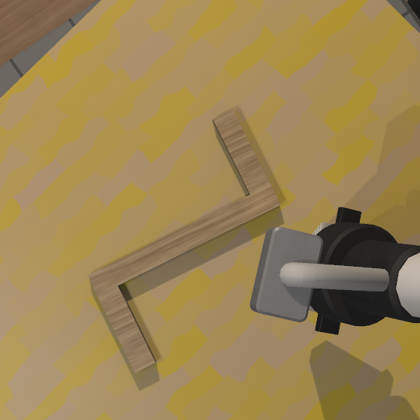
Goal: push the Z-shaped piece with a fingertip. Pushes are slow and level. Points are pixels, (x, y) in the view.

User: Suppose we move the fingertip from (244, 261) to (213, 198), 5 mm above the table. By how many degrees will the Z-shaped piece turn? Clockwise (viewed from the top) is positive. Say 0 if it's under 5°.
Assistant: -19
